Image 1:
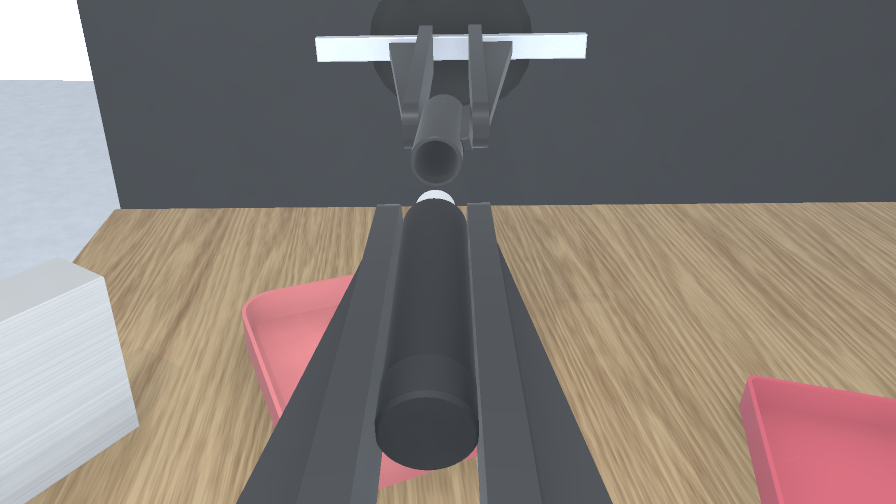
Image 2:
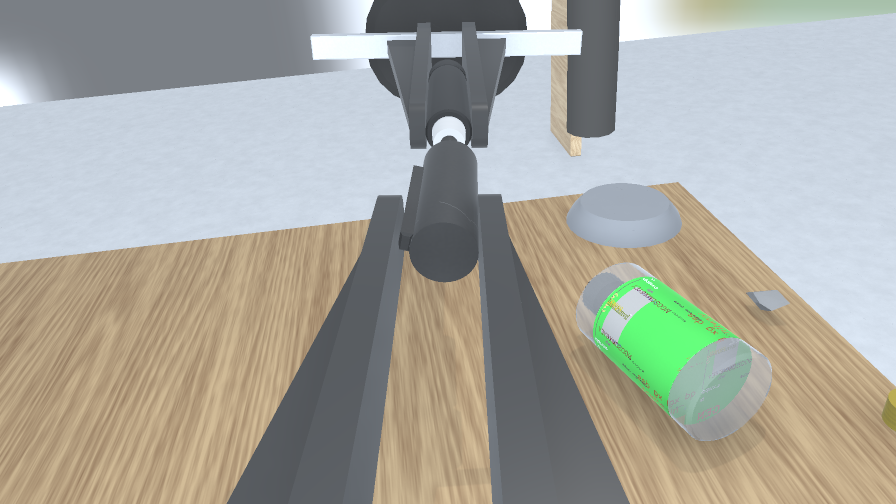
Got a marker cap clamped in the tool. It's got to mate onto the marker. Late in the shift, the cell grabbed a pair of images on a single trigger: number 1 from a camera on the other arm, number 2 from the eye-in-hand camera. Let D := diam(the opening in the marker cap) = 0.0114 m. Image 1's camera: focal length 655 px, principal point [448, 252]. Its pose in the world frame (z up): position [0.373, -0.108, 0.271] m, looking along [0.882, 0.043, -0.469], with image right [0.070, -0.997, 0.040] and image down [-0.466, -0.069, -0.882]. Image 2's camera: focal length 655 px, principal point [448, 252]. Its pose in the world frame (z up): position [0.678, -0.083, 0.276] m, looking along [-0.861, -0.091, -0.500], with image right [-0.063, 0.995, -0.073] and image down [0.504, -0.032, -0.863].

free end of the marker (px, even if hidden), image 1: [435, 196]
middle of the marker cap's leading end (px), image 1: [435, 162]
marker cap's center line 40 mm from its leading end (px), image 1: [443, 117]
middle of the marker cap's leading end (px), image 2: [450, 165]
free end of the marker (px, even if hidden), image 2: [449, 151]
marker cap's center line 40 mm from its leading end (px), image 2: [444, 246]
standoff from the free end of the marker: 15.8 mm
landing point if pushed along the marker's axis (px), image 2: [449, 143]
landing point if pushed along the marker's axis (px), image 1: [434, 187]

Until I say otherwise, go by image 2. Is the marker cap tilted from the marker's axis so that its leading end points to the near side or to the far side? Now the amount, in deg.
near side, 1°

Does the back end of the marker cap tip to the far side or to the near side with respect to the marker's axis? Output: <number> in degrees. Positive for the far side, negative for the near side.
1

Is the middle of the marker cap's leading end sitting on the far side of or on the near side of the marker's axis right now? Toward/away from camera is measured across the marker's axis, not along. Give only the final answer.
near side

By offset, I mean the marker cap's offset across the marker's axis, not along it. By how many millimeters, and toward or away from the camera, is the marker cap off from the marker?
2.5 mm toward the camera.

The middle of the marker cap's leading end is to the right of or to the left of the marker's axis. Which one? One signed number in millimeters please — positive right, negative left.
0.2

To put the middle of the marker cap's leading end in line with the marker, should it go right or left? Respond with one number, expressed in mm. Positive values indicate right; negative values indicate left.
-0.2

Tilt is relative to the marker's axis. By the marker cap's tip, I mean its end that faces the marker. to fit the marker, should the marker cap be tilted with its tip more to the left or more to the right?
left

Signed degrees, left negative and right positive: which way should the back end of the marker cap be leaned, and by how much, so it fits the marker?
+2°
